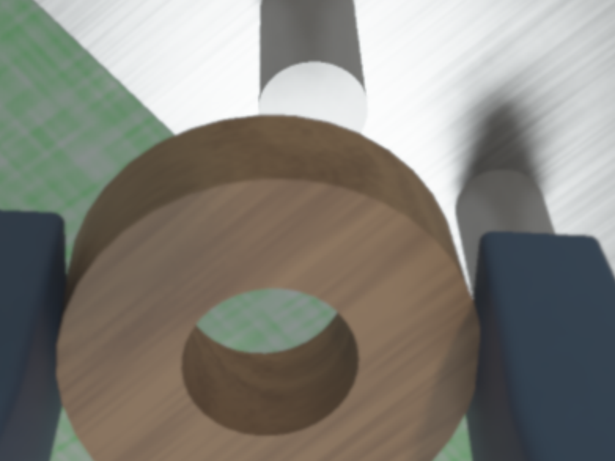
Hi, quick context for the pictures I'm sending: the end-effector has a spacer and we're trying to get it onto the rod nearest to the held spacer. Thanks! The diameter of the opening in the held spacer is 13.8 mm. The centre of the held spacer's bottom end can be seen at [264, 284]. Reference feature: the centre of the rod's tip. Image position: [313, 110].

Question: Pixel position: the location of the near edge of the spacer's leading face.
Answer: [257, 112]

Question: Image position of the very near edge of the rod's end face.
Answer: [312, 62]

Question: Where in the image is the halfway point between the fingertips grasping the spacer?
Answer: [268, 310]

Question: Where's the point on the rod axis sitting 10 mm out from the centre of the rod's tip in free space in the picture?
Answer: [316, 163]

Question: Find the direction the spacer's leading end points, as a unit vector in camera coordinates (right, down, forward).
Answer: [-0.05, -0.33, 0.94]

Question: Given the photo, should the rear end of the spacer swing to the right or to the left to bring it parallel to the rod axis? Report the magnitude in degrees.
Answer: 3° left

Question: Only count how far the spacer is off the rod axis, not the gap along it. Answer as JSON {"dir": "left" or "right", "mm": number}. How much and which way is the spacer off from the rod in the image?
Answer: {"dir": "left", "mm": 5.1}

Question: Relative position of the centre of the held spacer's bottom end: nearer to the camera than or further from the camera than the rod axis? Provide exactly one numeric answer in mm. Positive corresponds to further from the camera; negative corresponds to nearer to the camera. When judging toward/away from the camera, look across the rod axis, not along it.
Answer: -2.0

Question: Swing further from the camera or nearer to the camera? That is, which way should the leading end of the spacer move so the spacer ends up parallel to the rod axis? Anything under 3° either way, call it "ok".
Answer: ok

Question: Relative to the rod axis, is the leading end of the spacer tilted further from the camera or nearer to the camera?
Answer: Further
